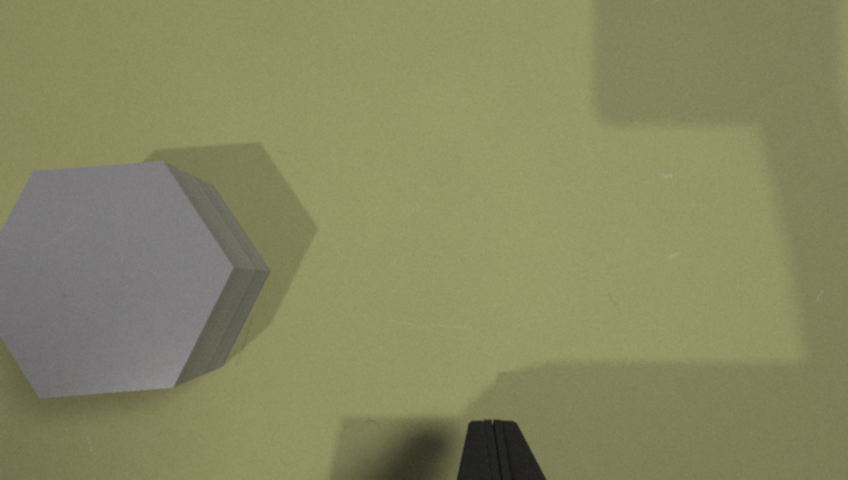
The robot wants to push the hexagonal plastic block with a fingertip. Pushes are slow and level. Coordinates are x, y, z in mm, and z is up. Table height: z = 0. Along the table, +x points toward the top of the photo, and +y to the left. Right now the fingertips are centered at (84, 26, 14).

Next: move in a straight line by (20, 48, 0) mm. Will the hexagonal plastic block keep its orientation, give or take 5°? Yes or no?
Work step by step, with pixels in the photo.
The push goes from (491, 429) to (195, 307).
In the photo, it goes mostly left.
The center of mass is at (137, 278). Projected to the push's height, it's at (129, 278).
The push's line passes through the center of mass.
Pushing left, through the center of mass, slides it with almost no turn.
Answer: Yes

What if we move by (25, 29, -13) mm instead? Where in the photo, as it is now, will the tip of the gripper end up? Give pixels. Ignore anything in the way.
(329, 273)

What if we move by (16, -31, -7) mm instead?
(663, 328)

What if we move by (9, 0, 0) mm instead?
(490, 374)
